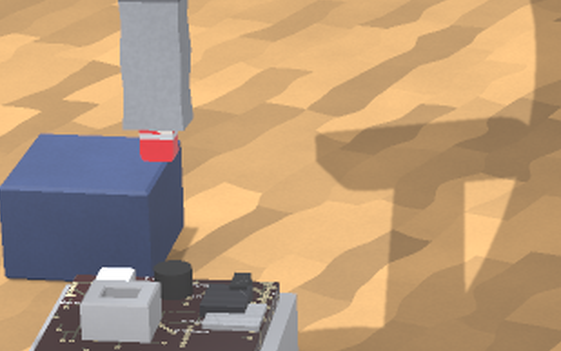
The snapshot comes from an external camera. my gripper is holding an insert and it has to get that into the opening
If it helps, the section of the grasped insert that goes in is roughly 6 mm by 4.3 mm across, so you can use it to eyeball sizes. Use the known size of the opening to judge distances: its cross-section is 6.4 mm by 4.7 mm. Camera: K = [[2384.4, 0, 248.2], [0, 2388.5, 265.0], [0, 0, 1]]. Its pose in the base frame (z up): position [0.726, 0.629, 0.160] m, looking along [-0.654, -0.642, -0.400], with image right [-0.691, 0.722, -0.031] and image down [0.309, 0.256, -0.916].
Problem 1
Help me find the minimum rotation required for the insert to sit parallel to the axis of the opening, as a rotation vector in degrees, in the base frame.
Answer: [-3, 4, 0]

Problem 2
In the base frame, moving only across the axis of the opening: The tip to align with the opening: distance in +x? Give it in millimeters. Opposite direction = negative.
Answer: 4

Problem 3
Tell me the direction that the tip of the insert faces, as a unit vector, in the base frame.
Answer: [0.07, 0.06, -1.00]

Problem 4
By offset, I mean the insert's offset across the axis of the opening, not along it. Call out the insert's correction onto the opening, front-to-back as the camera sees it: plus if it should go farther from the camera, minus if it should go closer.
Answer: +3 mm

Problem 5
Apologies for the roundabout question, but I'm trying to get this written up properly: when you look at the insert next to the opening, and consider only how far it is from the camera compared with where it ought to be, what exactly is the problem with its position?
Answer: It's too close to the camera

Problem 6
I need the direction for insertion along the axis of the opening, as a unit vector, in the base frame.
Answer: [0.00, 0.00, -1.00]

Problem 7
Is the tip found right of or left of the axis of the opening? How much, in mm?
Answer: Right, 8 mm

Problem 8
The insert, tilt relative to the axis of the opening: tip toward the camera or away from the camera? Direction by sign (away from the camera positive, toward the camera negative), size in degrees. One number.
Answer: -5

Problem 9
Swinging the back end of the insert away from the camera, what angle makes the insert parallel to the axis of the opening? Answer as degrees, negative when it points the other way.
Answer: -5
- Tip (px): (159, 158)
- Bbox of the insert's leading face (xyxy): [143, 155, 175, 161]
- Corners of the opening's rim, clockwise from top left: (105, 285), (140, 287), (134, 297), (100, 296)
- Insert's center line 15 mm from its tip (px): (156, 76)
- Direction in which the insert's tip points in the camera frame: [0.03, 0.95, 0.32]
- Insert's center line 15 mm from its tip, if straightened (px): (155, 78)
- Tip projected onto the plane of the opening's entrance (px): (166, 295)
